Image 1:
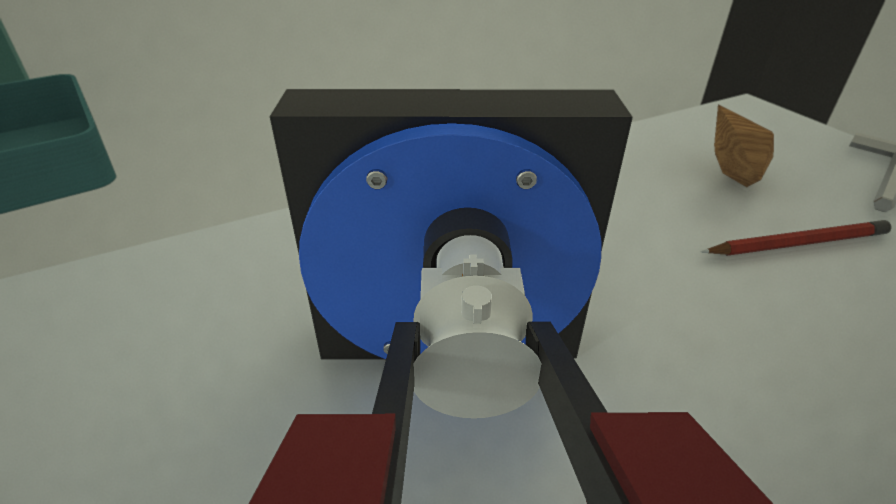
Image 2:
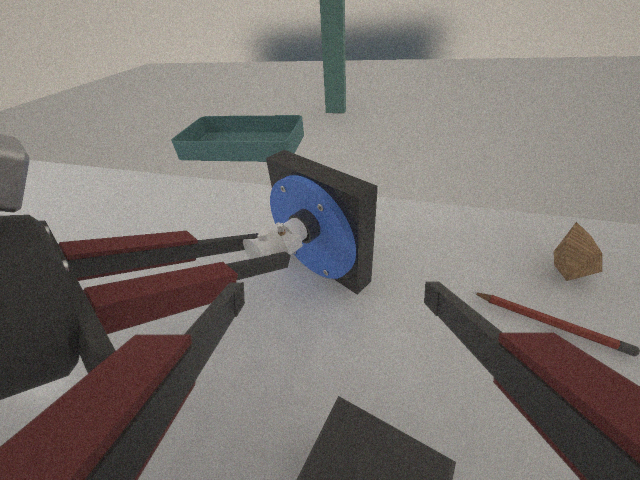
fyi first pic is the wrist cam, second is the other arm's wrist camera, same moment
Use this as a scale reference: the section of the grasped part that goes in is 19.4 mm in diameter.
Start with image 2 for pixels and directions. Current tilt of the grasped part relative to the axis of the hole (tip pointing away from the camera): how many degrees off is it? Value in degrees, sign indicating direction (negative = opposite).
0
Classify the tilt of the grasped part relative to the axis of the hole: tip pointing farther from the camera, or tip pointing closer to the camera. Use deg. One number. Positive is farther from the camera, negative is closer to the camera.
0
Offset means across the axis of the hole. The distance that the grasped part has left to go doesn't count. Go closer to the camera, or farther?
Farther.
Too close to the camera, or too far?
Too close.
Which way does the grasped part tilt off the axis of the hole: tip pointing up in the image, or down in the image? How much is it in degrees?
0°
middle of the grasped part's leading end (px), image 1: [469, 260]
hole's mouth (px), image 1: [467, 265]
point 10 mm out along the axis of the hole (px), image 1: [469, 287]
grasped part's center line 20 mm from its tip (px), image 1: [472, 307]
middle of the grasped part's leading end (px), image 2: [299, 227]
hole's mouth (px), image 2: [299, 229]
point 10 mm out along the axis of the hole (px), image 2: [290, 235]
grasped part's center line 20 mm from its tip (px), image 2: [280, 240]
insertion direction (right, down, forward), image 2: [0.69, -0.51, 0.51]
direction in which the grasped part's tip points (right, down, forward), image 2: [0.70, -0.51, 0.51]
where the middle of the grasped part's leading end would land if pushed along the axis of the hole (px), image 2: [299, 227]
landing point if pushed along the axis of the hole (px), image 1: [469, 260]
